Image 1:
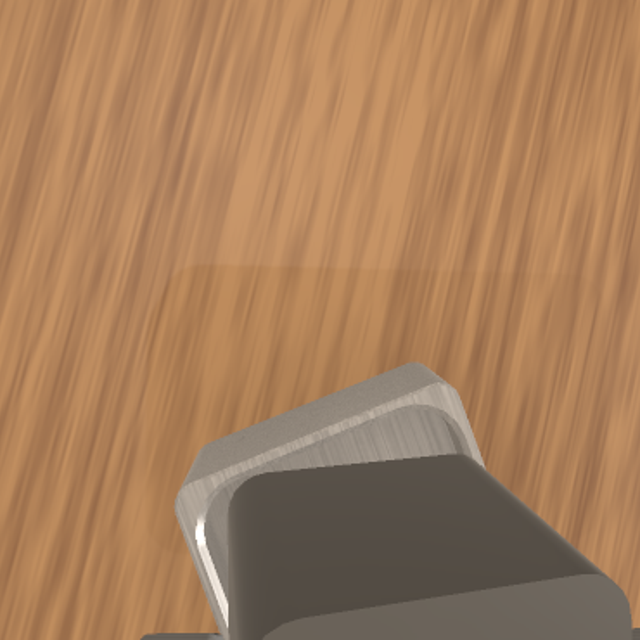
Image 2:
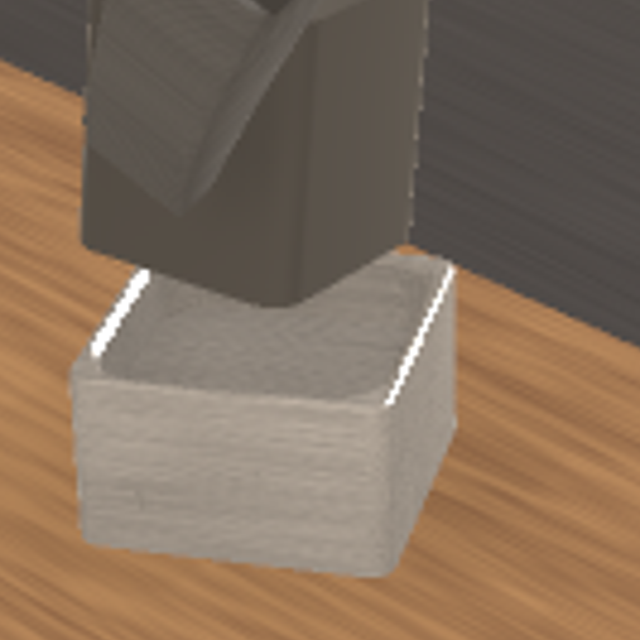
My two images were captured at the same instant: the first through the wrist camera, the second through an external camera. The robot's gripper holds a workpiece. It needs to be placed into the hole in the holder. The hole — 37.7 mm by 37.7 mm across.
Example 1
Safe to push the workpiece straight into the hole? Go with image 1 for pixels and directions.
Not yet. Swing the workpiece's rear end 5.1 degrees left and 3.9 degrees toward the camera, pivoting on its leading end. Roll it 19.0 degrees counterclockwise, as seen from its rear end. Shift the workpiece 2.0 mm away from the camera. Then push it straight in.
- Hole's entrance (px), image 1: (366, 571)
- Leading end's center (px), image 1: (364, 593)
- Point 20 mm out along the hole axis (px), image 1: (382, 637)
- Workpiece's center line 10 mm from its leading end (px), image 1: (381, 632)
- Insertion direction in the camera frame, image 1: [-0.20, 0.05, 0.98]
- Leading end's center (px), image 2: (244, 238)
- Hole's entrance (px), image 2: (265, 316)
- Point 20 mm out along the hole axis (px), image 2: (259, 178)
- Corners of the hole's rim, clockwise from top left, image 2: (167, 239), (439, 263), (373, 400), (83, 371)
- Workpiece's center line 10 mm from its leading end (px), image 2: (249, 166)
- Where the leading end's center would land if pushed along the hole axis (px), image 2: (248, 317)
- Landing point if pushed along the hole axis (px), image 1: (356, 559)
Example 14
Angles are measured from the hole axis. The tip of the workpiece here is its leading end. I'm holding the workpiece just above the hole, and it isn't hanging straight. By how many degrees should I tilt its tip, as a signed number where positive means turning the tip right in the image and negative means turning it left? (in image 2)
5.5°
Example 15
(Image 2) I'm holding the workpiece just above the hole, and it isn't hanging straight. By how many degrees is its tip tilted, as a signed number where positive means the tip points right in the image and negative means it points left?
-5.5°
